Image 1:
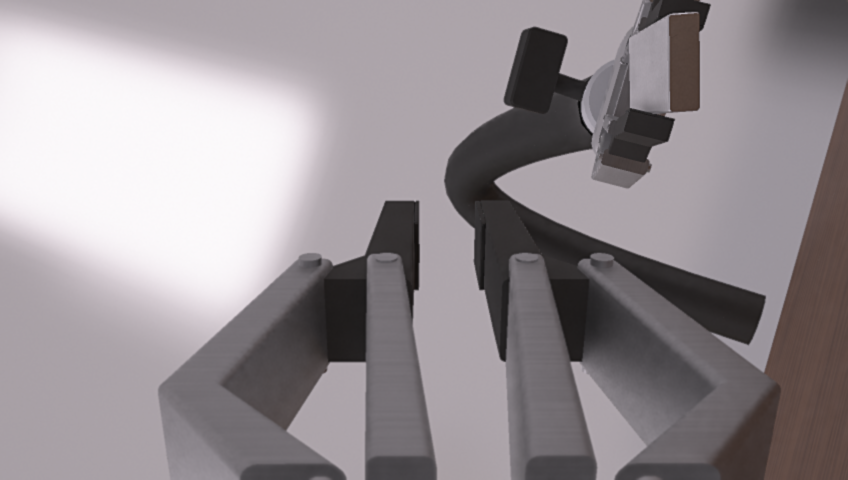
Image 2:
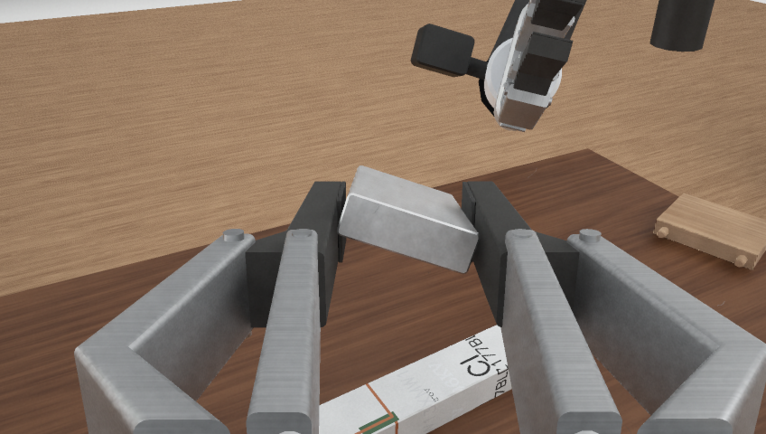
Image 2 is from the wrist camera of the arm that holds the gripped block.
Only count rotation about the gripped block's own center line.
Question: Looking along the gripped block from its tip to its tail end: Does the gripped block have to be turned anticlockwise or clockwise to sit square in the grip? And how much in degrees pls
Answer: clockwise, 18°
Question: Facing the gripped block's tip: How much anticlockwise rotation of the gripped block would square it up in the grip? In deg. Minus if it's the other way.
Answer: -18
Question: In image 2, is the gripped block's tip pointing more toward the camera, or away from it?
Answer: away
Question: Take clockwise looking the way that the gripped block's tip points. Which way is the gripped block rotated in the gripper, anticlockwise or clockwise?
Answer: clockwise
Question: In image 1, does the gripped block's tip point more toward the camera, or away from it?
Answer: toward
